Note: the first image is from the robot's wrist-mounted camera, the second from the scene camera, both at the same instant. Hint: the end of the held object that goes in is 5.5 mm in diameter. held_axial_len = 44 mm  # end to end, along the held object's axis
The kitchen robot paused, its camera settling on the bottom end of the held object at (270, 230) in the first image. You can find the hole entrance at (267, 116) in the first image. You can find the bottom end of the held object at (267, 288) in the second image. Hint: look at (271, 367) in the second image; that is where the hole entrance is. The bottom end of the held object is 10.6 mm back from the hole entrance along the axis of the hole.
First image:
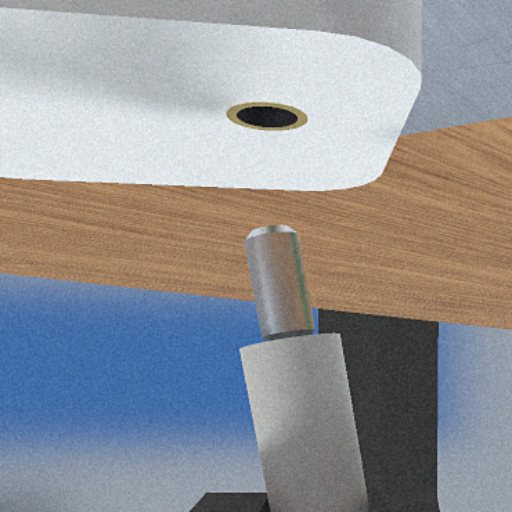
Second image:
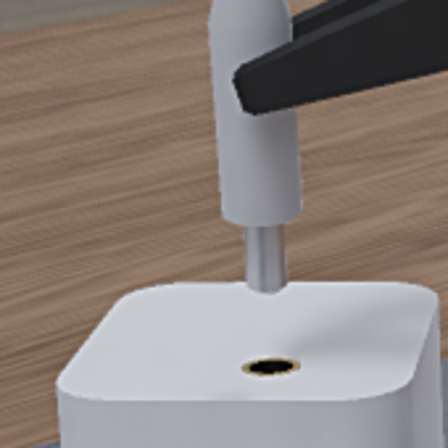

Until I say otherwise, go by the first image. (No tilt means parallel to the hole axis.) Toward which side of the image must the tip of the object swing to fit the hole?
Right

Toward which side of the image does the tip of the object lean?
Left
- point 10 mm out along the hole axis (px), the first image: (270, 224)
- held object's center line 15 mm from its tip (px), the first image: (297, 381)
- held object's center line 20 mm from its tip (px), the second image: (258, 145)
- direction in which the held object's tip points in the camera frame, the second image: [0.05, 0.94, 0.35]
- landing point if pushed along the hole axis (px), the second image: (271, 366)
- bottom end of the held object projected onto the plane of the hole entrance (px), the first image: (267, 116)
